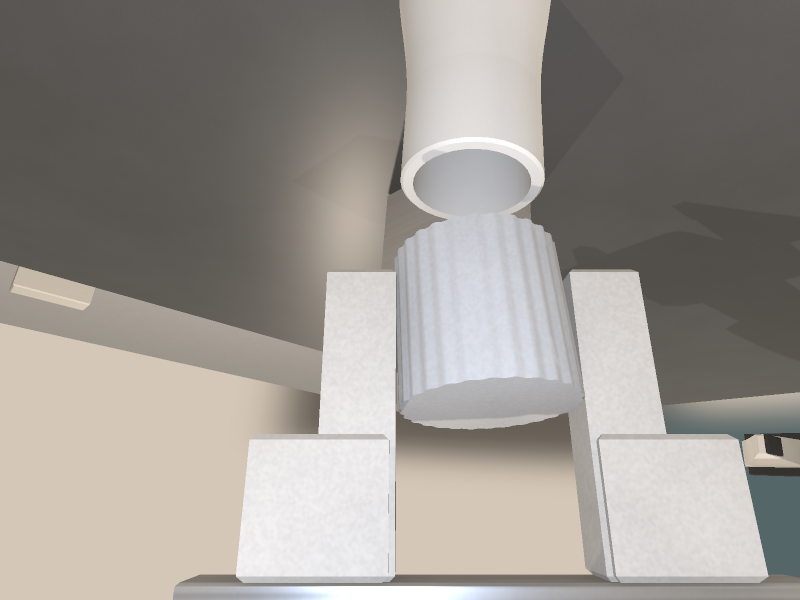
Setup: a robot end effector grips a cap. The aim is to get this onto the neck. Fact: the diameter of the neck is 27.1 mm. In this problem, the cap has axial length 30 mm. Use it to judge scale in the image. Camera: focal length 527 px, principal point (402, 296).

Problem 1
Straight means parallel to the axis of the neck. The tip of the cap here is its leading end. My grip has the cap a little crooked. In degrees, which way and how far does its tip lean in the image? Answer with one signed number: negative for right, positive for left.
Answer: 6.1°
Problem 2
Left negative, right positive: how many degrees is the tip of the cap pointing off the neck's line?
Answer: -6.1°
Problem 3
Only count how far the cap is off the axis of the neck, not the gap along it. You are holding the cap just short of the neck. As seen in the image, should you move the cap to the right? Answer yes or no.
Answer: No
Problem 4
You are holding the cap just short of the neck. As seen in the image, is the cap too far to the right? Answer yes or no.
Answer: Yes
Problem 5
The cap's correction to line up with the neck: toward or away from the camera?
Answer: Toward
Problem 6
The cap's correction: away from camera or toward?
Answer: Toward the camera.
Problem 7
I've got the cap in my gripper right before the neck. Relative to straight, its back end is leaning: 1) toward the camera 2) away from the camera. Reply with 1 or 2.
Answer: 1
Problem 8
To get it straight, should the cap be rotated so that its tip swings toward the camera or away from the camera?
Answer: Toward the camera
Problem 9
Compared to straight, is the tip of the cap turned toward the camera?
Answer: No
